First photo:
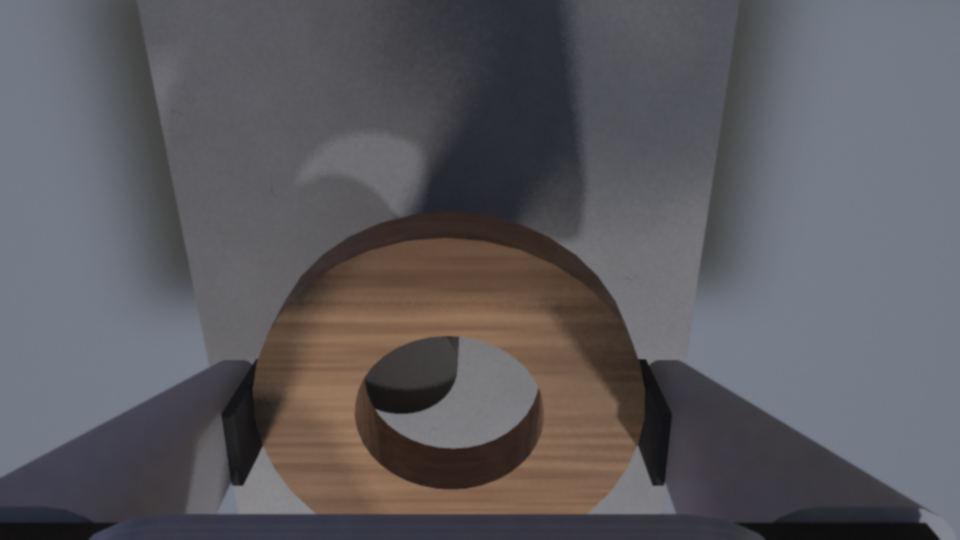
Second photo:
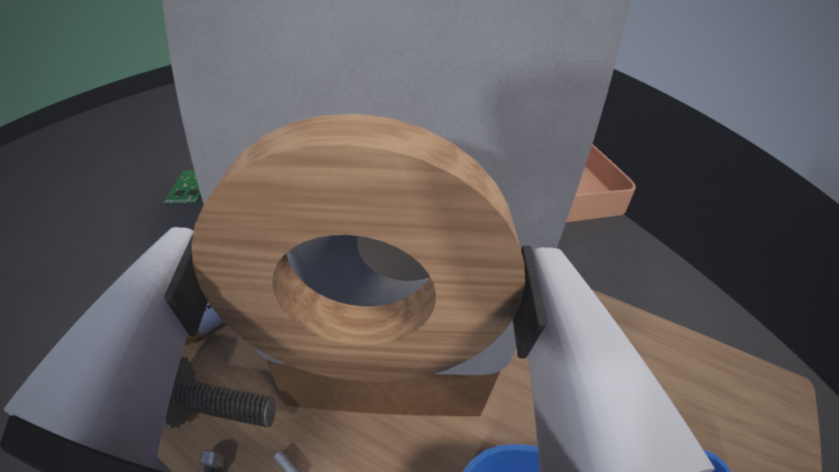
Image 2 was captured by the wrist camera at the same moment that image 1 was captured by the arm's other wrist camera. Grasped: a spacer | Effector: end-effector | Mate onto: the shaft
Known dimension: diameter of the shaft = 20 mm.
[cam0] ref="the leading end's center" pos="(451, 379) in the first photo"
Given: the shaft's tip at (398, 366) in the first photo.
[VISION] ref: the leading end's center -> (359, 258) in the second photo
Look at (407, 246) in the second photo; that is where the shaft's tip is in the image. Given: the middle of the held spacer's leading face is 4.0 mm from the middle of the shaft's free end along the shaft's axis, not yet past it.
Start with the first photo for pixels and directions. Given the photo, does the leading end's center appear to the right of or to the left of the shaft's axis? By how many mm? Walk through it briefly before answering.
Leading end at (451, 379), shaft at (398, 366)
Gap along the axis ≈ 4.0 mm
Pushed straight on, it lands at (452, 365)
Its miss has a component of 53.7 px to the right
Scale that way ≈ 5.94 px/mm
Offset = 53.7 / 5.94 = 9.0 mm
So: 9.0 mm right
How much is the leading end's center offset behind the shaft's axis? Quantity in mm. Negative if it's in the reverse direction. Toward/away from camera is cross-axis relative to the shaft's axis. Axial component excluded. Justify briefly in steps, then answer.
The first photo: leading end at (451, 379), shaft at (398, 366)
The second photo: leading end at (359, 258), shaft at (407, 246)
Let g be the gap along the axis, d the offset away from the first photo's camera, and s the offset to the right in the first photo
s ≈ 9.0 mm
In the first photo it looks 0.6 mm out along the axis: 0.56 g + 0.83 d - 0.05 s = 0.6
In the second photo it looks 2.6 mm out along the axis: 0.67 g - 0.73 d - 0.12 s = 2.6
Solving: g = 4.0 mm, d = -1.4 mm
So: -1.4
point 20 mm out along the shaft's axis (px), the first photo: (384, 444)
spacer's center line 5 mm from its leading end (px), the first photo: (450, 397)
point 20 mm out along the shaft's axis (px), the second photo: (405, 328)
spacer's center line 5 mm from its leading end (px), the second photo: (356, 277)
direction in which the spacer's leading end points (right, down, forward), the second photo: [0.00, -0.65, 0.76]
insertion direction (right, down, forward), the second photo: [0.00, -0.65, 0.76]
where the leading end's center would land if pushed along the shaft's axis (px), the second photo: (361, 243)
